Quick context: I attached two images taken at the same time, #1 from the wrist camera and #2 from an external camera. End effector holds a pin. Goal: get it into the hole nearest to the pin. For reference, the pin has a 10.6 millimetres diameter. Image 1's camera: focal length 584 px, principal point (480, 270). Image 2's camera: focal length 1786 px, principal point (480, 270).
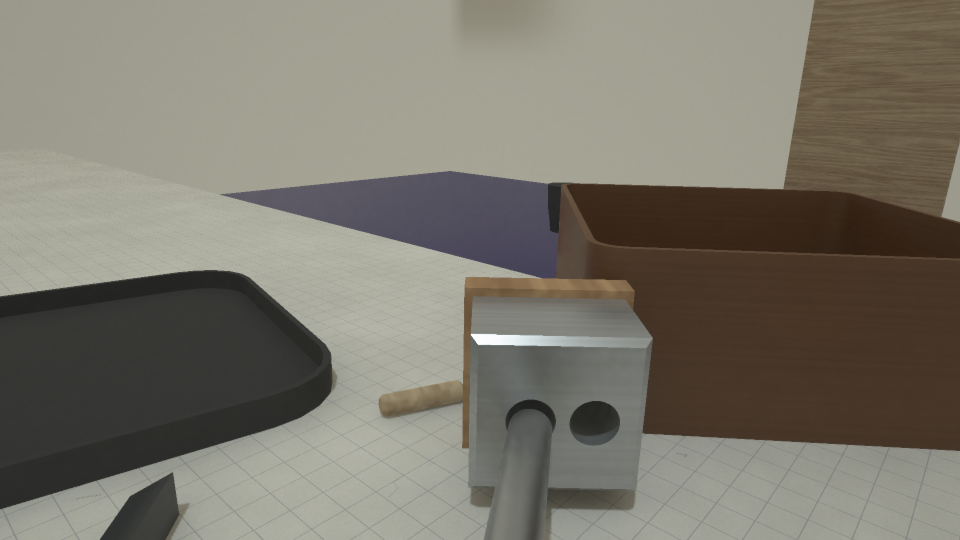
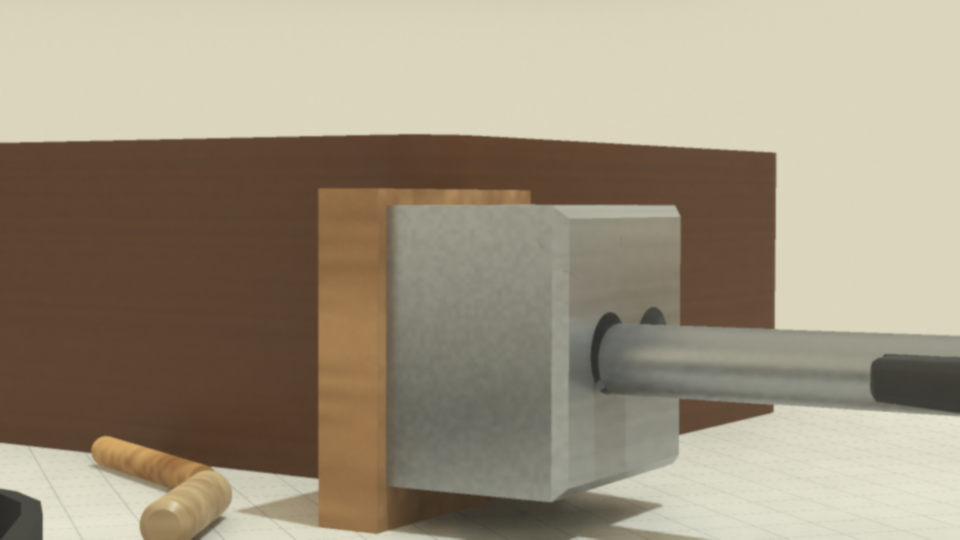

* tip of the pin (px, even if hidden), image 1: (530, 426)
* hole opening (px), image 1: (530, 422)
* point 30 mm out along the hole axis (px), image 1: (542, 502)
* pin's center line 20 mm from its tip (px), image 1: (523, 475)
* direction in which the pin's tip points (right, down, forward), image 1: [0.16, -0.26, 0.95]
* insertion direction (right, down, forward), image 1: [0.01, -0.28, 0.96]
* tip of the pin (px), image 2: (613, 358)
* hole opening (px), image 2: (609, 353)
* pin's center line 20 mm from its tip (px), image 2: (729, 364)
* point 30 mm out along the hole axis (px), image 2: (800, 363)
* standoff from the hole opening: 0.8 mm
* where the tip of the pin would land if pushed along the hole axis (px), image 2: (608, 358)
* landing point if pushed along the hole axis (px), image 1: (530, 424)

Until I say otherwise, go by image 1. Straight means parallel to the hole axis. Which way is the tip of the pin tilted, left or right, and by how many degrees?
Right, 8 degrees

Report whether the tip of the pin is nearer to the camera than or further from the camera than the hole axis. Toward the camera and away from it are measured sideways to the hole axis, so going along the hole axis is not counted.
further

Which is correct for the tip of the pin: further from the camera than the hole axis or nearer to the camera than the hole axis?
further

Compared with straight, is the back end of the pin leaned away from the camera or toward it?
Toward the camera

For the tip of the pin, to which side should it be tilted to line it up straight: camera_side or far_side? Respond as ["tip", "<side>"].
["tip", "camera_side"]

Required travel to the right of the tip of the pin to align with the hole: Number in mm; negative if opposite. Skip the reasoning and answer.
0.1

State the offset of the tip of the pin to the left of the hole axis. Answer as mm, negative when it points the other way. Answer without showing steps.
0.1
